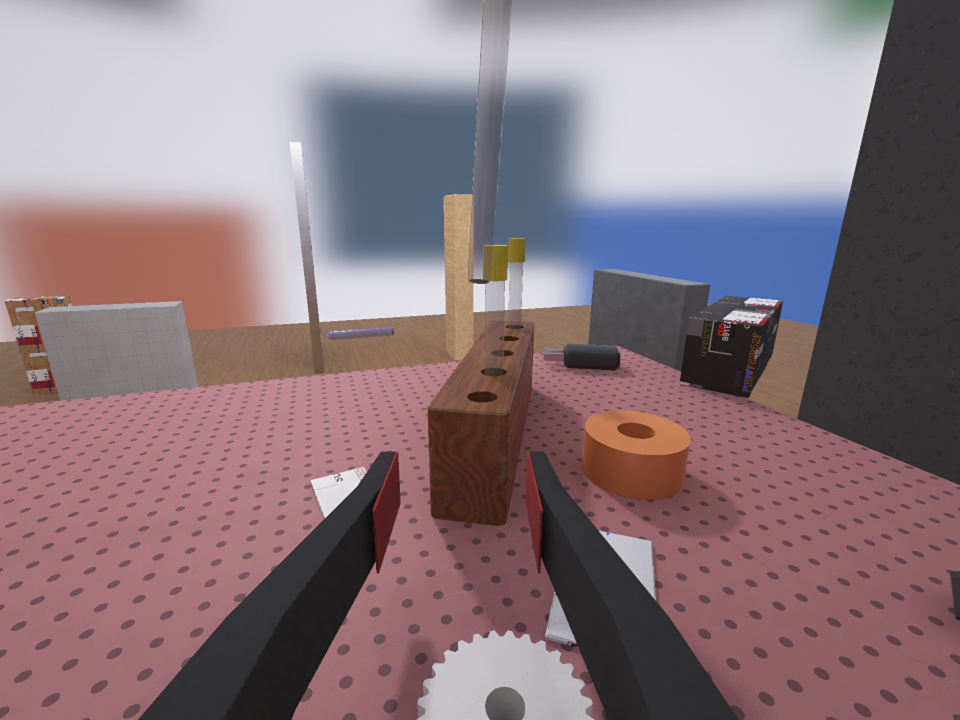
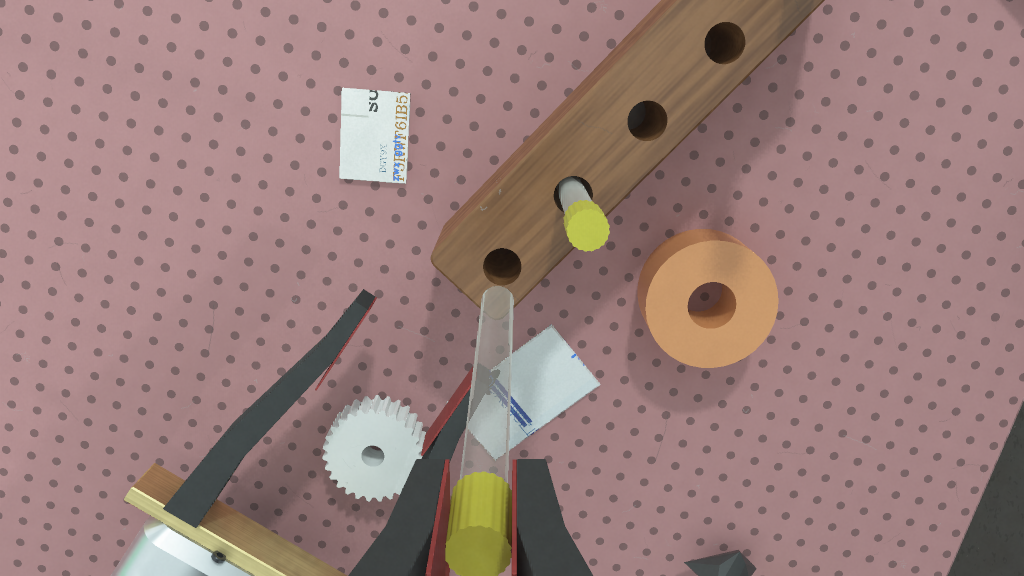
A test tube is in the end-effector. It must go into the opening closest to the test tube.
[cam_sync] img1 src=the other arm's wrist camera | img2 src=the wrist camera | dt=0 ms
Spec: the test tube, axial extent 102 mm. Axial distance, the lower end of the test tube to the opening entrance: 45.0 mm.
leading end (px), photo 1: (478, 281)
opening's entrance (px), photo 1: (482, 396)
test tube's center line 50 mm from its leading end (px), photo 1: (489, 129)
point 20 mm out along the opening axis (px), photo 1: (482, 347)
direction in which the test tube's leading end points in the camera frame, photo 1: [-0.07, 0.91, 0.40]
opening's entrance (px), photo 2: (502, 266)
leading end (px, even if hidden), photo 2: (497, 299)
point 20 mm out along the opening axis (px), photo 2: (501, 282)
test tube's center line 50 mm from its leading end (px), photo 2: (490, 391)
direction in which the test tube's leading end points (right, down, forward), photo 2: [0.01, -0.37, 0.93]
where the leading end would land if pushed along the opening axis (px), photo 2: (500, 261)
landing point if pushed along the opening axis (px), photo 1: (478, 395)
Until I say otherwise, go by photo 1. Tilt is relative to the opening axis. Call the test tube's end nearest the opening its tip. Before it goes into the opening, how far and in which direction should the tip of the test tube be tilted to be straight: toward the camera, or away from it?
6° toward the camera
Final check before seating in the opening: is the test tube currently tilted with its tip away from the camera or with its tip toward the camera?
It is tilted with its tip 6° away from the camera.
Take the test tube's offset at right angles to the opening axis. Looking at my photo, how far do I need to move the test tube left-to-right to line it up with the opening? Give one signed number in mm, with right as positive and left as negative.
+1.5 mm
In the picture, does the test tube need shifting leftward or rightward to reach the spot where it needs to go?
It needs shifting rightward.
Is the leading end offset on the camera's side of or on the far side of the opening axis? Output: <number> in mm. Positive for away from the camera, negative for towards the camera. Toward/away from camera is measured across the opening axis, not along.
1.2
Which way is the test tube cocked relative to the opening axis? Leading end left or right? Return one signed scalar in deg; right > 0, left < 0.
-4
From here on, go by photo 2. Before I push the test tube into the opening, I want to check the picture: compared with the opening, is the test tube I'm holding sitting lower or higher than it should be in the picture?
higher
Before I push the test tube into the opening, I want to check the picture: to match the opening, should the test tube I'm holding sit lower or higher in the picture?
lower
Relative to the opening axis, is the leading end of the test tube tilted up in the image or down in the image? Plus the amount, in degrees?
up, 7°
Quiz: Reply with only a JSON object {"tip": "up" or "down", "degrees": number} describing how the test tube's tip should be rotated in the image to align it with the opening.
{"tip": "down", "degrees": 7}
